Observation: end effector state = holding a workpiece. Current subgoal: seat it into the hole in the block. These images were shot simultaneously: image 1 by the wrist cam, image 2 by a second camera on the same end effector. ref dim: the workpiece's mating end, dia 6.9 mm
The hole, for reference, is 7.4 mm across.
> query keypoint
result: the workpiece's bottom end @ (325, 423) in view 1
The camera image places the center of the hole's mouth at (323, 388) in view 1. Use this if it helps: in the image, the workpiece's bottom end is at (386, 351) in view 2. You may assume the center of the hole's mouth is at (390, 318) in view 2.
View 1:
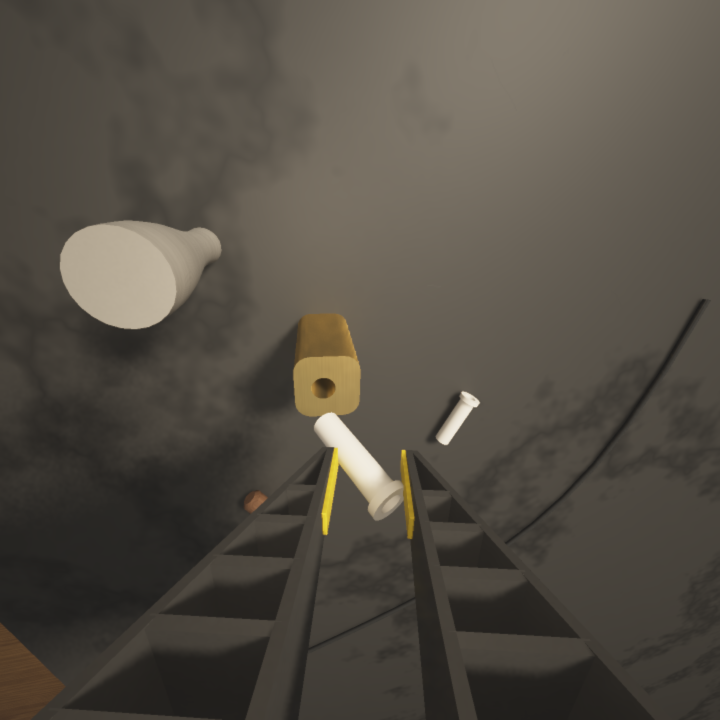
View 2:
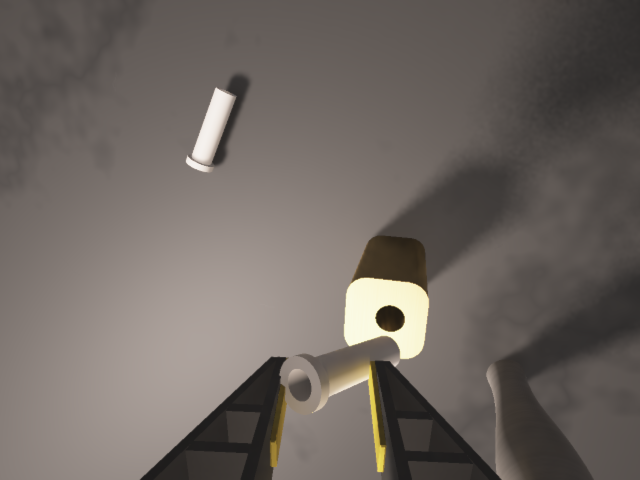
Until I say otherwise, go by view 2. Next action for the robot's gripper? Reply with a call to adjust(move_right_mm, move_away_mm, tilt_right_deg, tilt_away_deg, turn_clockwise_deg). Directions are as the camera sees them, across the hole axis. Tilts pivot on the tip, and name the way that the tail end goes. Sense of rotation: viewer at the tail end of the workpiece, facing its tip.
adjust(-0.1, 0.6, 29, 11, 0)
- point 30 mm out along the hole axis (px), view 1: (328, 456)
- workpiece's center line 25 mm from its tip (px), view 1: (386, 498)
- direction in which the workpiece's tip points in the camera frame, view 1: [-0.59, -0.52, 0.62]
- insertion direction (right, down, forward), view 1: [-0.14, -0.43, 0.89]
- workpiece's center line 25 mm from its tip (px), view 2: (305, 382)
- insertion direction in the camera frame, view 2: [0.22, -0.28, 0.93]
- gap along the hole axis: 17 mm
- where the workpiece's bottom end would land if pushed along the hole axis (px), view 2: (390, 316)
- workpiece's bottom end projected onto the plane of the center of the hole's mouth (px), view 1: (323, 390)

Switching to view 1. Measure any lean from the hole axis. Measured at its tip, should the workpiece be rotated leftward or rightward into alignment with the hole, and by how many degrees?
Rightward, 28°

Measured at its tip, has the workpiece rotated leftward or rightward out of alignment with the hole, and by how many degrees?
Leftward, 28°
